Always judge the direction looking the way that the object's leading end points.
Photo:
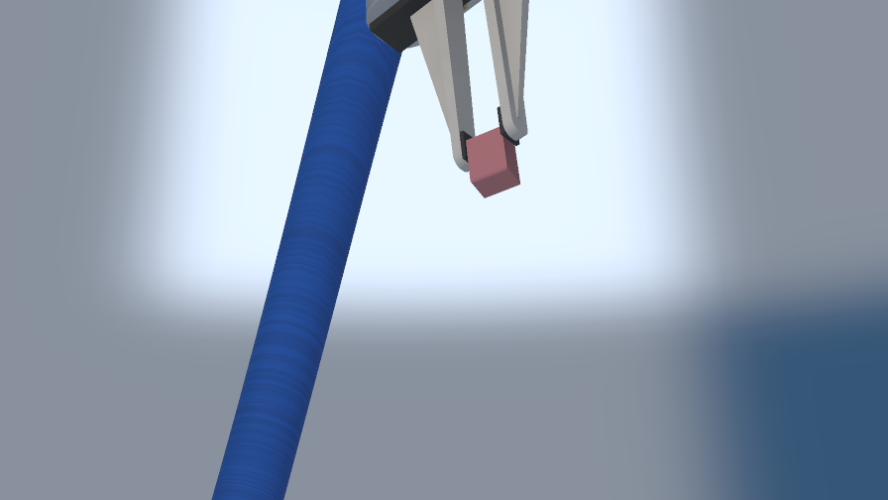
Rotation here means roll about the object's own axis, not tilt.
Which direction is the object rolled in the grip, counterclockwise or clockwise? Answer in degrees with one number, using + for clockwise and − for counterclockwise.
-14
